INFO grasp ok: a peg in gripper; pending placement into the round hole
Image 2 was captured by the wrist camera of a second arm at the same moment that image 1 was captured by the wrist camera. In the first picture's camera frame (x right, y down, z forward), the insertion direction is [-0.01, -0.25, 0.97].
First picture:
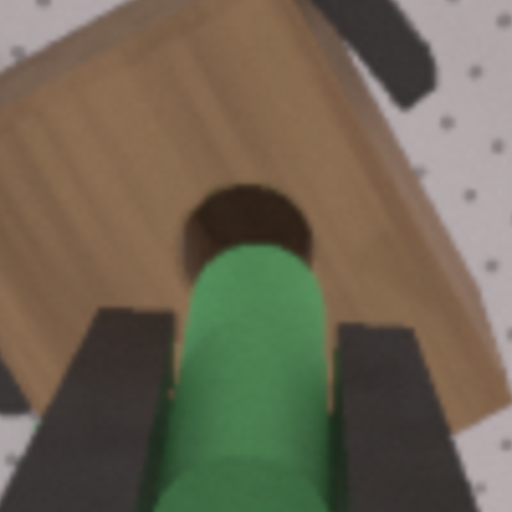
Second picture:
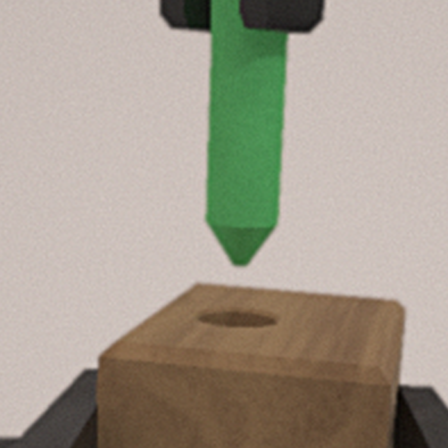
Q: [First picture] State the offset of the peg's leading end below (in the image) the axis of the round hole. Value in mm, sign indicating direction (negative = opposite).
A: 1.4

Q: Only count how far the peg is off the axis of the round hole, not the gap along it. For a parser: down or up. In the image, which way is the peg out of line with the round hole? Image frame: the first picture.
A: down

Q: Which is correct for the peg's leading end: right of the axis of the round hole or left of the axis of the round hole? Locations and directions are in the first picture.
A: Right

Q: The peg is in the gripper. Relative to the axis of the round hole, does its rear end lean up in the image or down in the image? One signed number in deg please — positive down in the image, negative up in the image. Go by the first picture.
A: 0

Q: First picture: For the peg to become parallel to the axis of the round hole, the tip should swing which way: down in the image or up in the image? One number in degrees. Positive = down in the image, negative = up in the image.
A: 0
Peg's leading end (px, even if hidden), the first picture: [258, 288]
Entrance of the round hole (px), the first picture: [247, 251]
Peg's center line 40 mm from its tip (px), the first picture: [247, 449]
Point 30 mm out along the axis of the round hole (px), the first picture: [238, 351]
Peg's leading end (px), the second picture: [240, 265]
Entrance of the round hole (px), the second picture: [237, 317]
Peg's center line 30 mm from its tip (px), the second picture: [248, 55]
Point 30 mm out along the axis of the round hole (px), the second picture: [246, 110]
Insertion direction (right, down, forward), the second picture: [-0.05, 0.97, 0.25]
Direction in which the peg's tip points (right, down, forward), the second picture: [-0.05, 0.97, 0.25]
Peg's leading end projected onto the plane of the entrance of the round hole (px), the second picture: [238, 314]
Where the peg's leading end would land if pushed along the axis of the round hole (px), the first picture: [260, 266]
